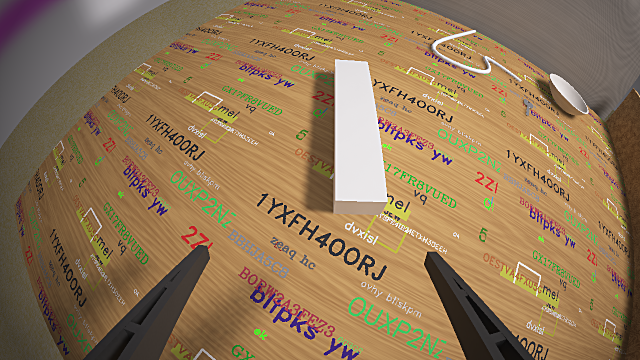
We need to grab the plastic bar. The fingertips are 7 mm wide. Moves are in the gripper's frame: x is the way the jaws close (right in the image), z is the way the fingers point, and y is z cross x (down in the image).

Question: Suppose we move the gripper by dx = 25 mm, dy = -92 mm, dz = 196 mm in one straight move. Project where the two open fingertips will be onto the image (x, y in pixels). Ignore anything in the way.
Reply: (301, 70) and (388, 74)

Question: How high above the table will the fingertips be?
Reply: 29 mm

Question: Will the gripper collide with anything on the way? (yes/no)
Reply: no
